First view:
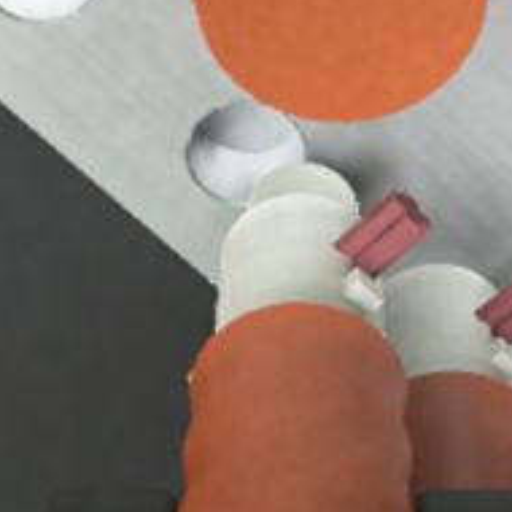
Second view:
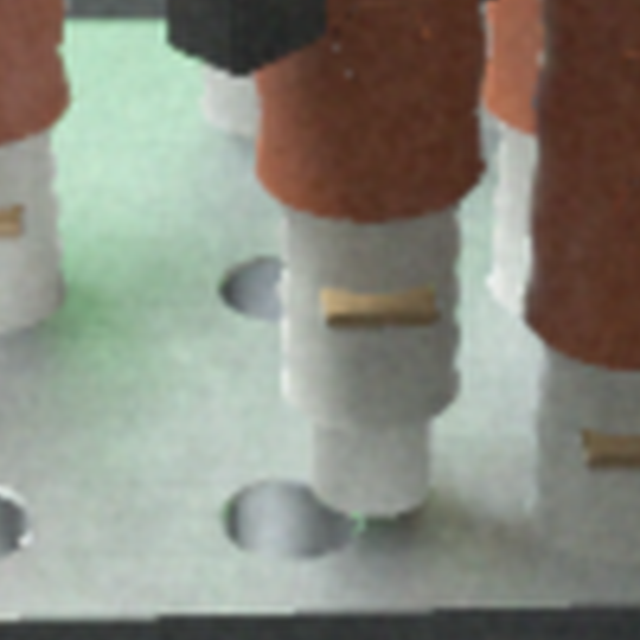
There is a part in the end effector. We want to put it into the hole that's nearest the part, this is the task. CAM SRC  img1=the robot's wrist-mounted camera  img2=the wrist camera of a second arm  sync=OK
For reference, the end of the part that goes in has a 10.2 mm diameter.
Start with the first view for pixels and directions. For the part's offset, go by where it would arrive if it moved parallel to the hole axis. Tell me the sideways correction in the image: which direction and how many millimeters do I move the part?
Left, 5 mm

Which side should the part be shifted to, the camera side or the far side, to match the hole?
The camera side, 4 mm.

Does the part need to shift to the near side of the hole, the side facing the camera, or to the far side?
near
